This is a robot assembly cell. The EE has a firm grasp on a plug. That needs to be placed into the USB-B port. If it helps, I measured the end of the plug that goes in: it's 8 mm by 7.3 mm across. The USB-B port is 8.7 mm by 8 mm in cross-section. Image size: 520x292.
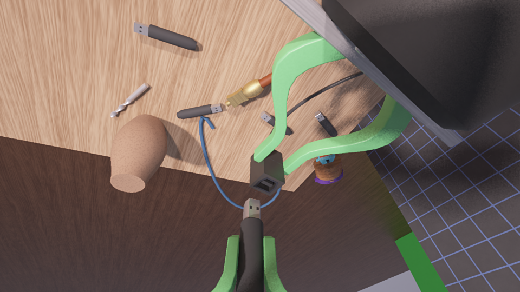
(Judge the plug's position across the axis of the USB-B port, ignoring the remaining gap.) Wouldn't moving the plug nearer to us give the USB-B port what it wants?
Yes

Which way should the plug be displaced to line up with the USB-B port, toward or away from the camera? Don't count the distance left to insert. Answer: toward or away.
toward

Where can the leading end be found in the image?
x=252, y=202

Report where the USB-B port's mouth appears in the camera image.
x=267, y=185

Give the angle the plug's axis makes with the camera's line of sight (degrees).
53.6

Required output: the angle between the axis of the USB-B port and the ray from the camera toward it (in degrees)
50.2

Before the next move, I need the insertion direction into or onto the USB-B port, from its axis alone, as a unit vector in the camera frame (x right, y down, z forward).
[0.00, -0.65, 0.76]

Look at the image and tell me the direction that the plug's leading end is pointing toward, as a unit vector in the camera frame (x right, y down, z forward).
[0.00, -0.64, 0.77]

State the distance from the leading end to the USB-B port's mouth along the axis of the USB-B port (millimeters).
6.3

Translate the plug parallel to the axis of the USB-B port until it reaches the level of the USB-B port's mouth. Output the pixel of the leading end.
x=253, y=193

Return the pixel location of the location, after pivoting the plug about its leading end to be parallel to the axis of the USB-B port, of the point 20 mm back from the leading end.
x=251, y=238

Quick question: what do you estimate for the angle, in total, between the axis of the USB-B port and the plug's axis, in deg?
0.8
